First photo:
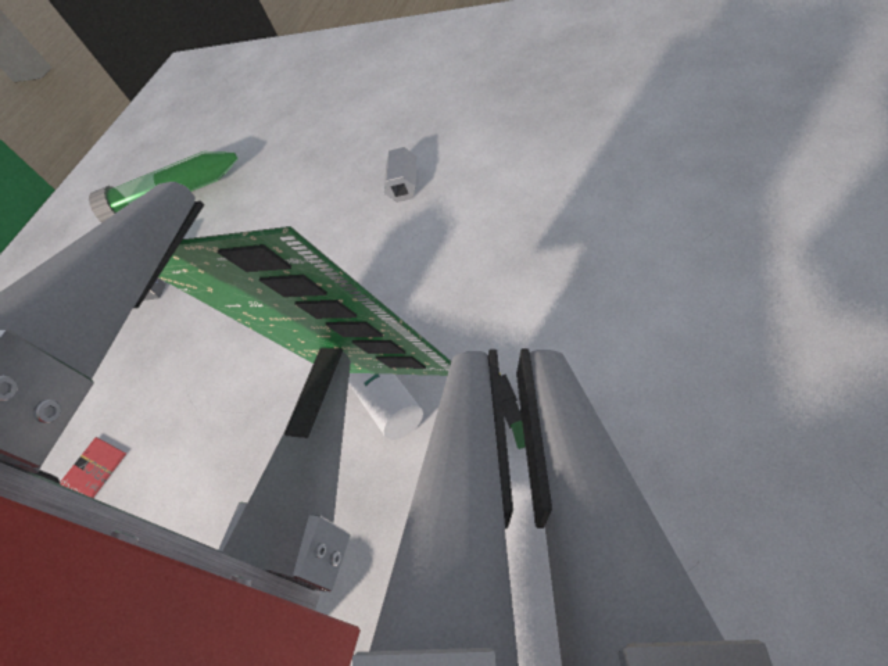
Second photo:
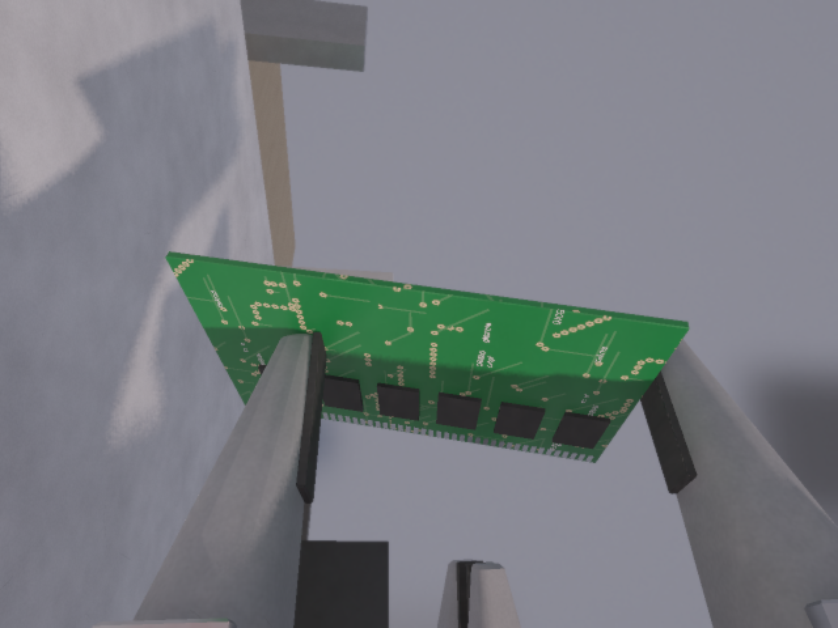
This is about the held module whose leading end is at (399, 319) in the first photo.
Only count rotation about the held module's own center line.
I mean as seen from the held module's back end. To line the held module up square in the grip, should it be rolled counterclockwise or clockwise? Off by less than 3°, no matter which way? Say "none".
counterclockwise

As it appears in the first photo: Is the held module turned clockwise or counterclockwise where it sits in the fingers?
counterclockwise

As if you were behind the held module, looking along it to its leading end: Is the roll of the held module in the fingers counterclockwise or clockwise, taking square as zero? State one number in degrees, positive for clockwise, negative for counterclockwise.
+11
